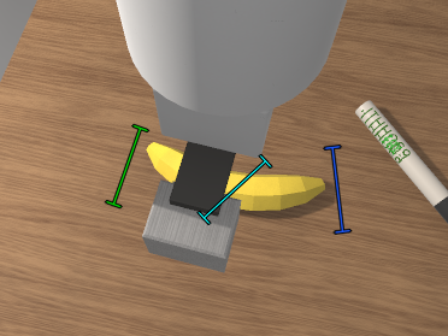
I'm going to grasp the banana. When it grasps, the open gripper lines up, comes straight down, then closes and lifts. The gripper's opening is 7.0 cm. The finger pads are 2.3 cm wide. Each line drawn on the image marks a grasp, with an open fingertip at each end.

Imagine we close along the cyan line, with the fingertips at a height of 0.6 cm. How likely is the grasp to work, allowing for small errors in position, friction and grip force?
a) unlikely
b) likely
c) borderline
b
